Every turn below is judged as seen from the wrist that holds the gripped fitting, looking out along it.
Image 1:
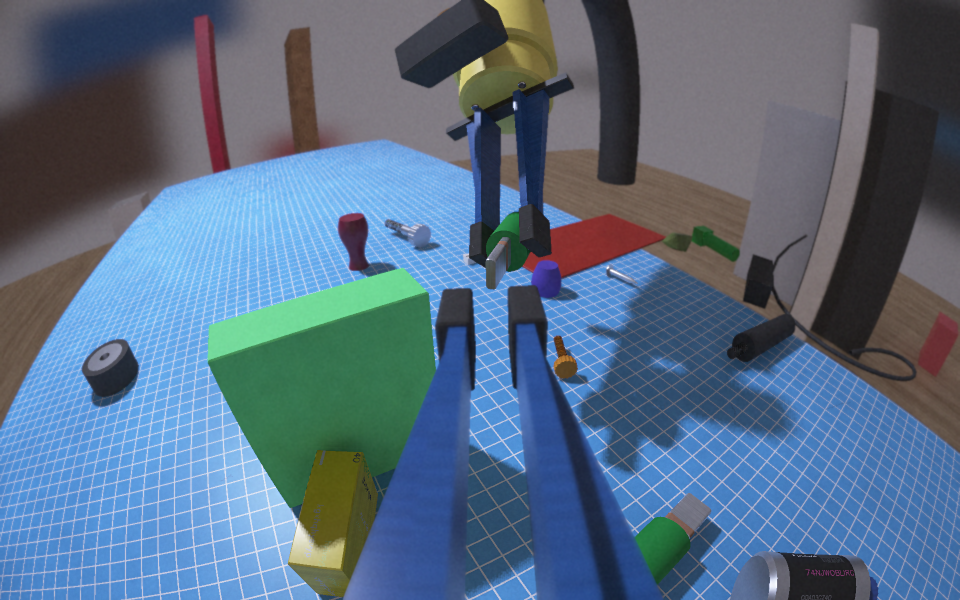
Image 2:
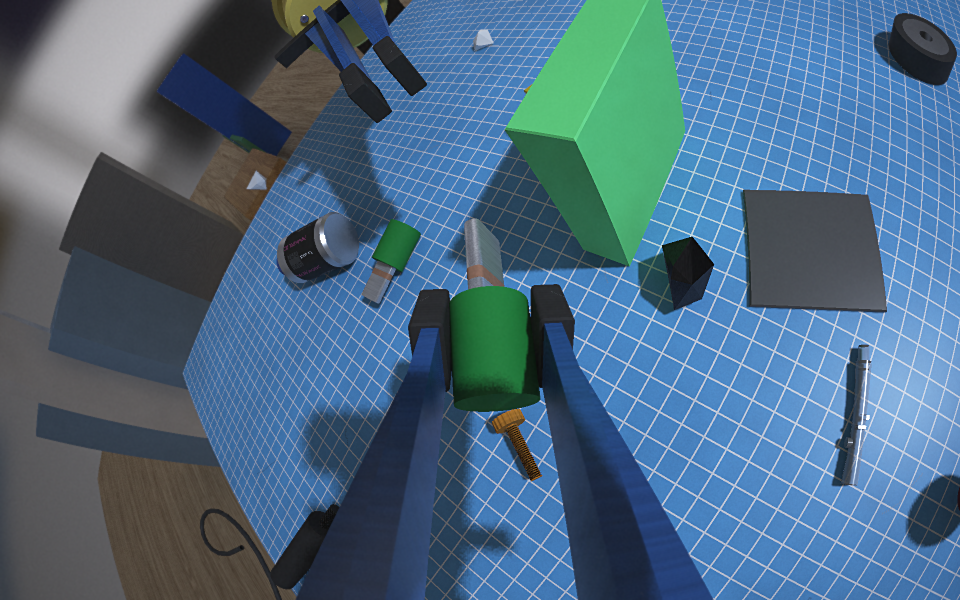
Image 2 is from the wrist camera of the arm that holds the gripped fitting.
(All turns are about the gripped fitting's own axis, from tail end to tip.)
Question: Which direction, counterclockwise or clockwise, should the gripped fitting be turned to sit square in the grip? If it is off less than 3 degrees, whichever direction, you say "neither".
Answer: clockwise
